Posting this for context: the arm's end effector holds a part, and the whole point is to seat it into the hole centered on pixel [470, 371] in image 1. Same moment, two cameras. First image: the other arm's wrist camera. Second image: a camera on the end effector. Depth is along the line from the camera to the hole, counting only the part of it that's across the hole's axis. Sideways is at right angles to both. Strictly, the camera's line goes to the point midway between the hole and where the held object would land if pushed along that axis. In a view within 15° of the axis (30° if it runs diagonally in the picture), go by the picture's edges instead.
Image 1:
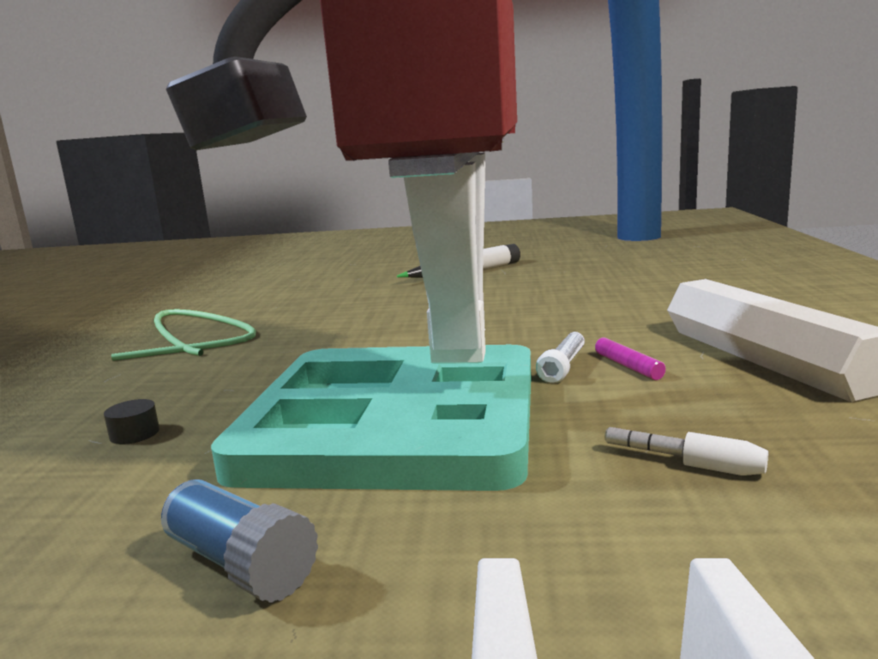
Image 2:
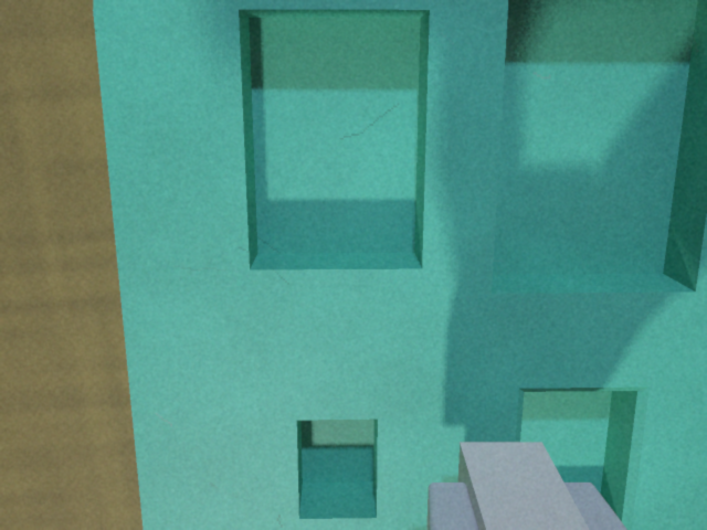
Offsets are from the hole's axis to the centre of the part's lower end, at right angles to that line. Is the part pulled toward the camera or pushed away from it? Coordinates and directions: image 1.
pulled
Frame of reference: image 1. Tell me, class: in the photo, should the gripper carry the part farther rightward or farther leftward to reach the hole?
It should carry it farther rightward.
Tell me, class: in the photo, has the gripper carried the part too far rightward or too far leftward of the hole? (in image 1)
It has carried it too far leftward.
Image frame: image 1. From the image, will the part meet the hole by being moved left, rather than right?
No
